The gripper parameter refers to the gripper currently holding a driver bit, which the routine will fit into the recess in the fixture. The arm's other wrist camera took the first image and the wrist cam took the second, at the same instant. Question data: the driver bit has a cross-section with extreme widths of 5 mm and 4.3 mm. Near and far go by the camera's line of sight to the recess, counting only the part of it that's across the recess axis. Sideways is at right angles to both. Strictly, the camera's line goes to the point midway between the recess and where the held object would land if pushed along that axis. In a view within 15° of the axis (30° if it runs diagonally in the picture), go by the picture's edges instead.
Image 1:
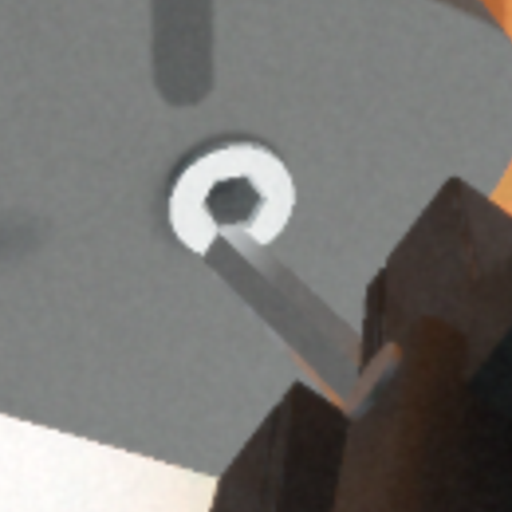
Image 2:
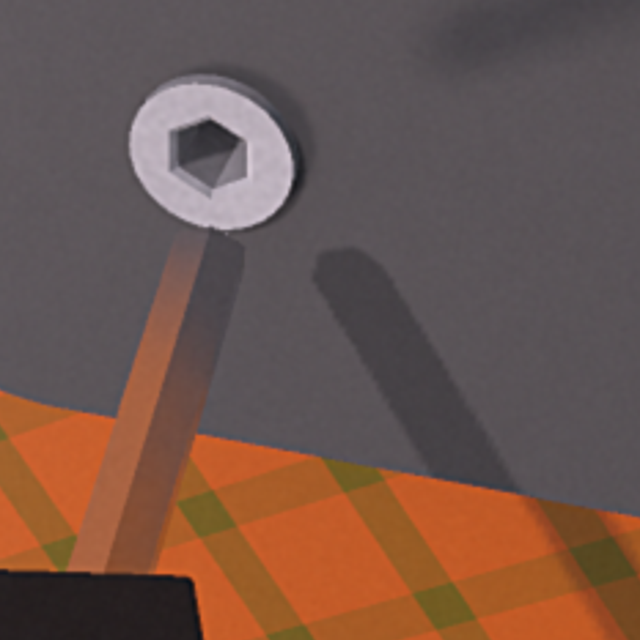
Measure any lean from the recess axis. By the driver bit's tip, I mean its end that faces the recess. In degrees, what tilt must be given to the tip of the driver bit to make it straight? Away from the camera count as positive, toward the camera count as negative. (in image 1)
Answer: -11°

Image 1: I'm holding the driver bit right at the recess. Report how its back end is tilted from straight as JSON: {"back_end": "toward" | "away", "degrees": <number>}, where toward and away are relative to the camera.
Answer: {"back_end": "toward", "degrees": 11}

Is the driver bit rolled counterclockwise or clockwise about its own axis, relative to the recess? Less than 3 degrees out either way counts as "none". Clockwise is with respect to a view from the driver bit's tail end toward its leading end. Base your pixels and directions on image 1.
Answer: Clockwise

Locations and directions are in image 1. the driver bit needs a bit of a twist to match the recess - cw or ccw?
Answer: ccw

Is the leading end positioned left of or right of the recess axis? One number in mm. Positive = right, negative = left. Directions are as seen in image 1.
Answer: -2.1

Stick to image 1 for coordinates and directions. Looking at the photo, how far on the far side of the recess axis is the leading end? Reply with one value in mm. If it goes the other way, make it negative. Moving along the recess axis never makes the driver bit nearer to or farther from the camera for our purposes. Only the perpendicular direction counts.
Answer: -2.3

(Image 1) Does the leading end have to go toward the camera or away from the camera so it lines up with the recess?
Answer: Away

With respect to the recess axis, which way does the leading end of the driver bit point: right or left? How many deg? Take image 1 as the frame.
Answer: 8 degrees left

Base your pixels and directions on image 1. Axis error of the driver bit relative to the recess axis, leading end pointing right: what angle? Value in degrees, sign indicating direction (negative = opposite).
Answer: -8
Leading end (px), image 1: (229, 254)
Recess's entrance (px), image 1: (232, 203)
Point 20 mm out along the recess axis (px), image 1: (292, 325)
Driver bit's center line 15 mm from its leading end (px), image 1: (287, 310)
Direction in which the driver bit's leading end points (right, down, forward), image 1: [-0.37, -0.28, 0.88]
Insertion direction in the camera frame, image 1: [-0.31, -0.50, 0.81]
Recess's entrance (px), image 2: (210, 157)
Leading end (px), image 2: (210, 249)
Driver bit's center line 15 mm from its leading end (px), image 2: (152, 437)
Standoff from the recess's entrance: 10.5 mm
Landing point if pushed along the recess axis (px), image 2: (256, 163)
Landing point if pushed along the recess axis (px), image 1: (200, 193)

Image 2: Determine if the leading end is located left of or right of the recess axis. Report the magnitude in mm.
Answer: 2.8 mm right

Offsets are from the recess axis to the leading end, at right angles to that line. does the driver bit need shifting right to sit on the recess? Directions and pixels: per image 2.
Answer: no
